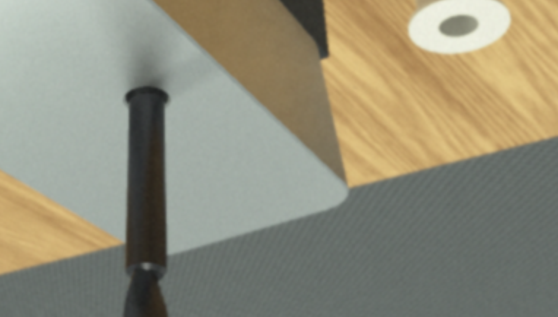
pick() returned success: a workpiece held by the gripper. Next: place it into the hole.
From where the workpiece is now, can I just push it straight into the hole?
Yes. It's lined up and straight, so guide it straight in.
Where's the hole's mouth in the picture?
(146, 100)
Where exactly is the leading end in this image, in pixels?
(146, 100)
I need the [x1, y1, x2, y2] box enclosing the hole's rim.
[125, 87, 168, 112]
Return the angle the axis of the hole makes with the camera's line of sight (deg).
56°
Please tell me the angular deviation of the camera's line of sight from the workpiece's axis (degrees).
56°
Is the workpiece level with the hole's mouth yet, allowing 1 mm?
yes
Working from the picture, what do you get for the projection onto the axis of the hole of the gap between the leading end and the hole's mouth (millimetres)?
0 mm
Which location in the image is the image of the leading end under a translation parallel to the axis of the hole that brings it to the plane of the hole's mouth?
(146, 99)
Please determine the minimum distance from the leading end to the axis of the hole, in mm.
0 mm
